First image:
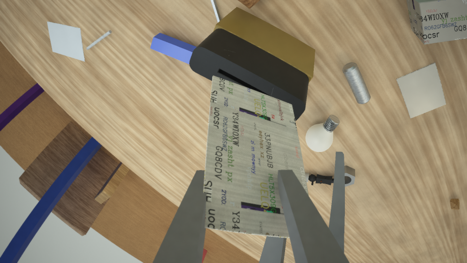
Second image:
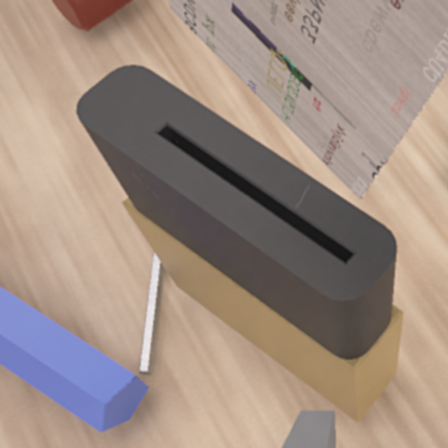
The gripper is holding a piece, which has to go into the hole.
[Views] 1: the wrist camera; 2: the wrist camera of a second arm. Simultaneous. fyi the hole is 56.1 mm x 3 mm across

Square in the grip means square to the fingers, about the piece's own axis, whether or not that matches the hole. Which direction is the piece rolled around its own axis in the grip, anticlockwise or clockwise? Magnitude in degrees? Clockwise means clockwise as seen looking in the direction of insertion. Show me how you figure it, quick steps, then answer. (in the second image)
Across its tip, its midline runs from (176, 12) to (356, 194)
Square in the fingers, that would run from (144, 52) to (382, 153)
So it's rolled about 25° clockwise
Answer: 25 deg clockwise
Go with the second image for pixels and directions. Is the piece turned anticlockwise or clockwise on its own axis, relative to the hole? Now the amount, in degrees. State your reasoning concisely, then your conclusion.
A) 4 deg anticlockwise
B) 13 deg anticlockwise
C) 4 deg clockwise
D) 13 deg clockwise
Across its tip, its midline runs from (176, 12) to (356, 194)
Matched to the hole, that would run from (170, 17) to (361, 188)
So it's rolled about 4° clockwise
Answer: C
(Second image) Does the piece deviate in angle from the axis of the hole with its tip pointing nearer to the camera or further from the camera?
further
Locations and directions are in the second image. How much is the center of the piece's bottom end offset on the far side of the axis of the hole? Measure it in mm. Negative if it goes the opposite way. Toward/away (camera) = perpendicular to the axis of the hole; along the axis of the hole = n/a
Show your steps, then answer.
The second image: tip at (268, 105), hole at (251, 189)
The first image: tip at (254, 90), hole at (255, 90)
Let g be the gap along the axis, d the offset away from the second image's camera, and s the offset to the right in the second image
s ≈ 7.9 mm
In the second image it looks 15.6 mm out along the axis: 0.58 g + 0.81 d - 0.04 s = 15.6
In the first image it looks 0.4 mm out along the axis: 0.57 g - 0.56 d - 0.61 s = 0.4
Solving: g = 16.7 mm, d = 7.7 mm
Answer: +7.7
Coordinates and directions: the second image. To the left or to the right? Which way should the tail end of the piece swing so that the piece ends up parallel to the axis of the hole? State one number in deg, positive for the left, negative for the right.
+10
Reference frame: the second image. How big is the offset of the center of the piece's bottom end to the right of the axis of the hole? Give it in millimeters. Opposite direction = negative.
+7.9
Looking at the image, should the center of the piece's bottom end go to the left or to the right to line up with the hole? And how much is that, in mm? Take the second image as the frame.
7.9 mm left
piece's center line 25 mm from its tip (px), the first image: (257, 122)
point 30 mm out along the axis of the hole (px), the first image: (243, 116)
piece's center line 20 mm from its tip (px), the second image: (278, 50)
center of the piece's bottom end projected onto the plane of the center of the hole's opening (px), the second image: (279, 155)
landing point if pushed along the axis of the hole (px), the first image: (260, 77)
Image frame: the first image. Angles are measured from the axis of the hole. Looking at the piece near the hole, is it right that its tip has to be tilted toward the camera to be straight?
No
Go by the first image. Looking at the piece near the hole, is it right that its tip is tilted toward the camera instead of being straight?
Yes
